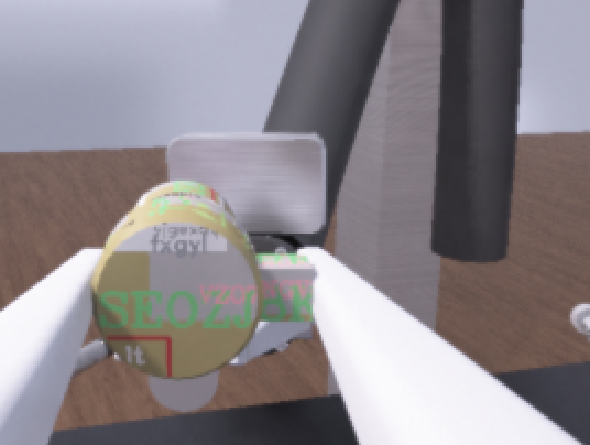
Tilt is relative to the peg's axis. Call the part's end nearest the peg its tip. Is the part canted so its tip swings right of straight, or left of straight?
Left
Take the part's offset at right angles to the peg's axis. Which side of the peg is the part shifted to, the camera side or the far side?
The camera side, 32.4 mm.
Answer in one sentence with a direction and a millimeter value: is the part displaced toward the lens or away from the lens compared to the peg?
It is displaced 32.4 mm toward the lens.
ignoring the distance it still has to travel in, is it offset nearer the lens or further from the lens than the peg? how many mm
nearer the lens, 32.4 mm
